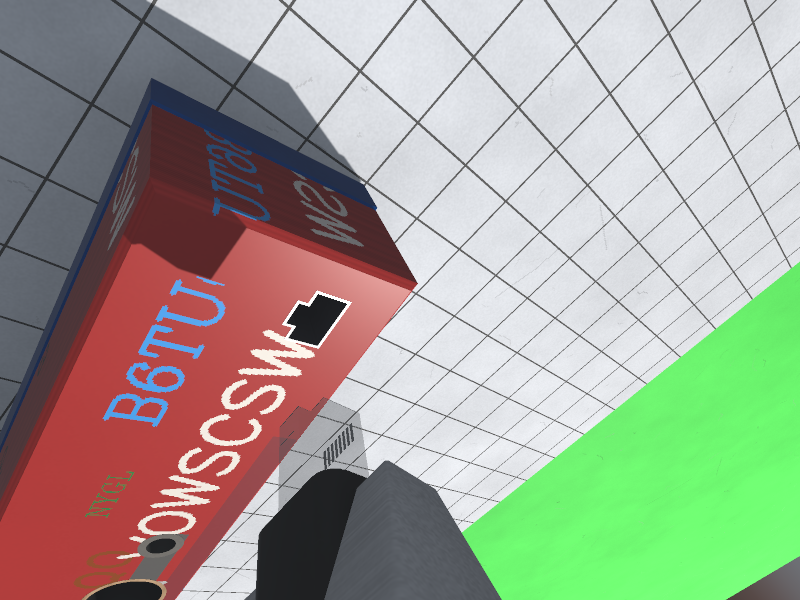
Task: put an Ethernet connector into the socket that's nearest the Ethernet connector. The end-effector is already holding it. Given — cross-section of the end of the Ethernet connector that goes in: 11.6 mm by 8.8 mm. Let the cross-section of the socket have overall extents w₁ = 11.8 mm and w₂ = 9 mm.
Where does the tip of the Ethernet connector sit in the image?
[319, 428]
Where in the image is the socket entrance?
[317, 320]
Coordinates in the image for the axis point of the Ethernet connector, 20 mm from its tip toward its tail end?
[327, 548]
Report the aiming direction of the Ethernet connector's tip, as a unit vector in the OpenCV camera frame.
[-0.17, -0.54, 0.82]
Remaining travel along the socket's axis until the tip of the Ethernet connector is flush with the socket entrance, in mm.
27.4 mm
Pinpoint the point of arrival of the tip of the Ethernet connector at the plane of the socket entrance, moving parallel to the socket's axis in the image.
[288, 314]
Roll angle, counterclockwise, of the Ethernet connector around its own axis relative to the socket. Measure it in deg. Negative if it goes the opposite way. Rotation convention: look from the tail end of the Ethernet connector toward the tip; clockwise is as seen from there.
-5
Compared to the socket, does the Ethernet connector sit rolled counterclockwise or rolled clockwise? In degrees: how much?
Clockwise, 5°
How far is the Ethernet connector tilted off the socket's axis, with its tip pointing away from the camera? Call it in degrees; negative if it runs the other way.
8
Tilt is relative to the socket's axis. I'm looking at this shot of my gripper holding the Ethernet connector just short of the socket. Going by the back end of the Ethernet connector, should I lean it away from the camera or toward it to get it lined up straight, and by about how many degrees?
Away from the camera, 8°
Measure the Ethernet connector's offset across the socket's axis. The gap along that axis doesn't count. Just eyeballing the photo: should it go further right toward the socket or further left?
It should go further right.
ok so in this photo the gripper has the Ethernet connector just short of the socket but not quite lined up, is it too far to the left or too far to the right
too far to the left
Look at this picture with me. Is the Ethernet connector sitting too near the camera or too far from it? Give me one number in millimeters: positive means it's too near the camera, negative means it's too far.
+3.8 mm
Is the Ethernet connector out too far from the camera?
No
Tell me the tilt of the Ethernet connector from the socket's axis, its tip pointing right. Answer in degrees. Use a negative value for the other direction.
8
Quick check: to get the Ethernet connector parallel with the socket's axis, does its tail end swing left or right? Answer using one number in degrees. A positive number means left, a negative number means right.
-8
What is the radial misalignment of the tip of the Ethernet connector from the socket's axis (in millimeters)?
6.2 mm
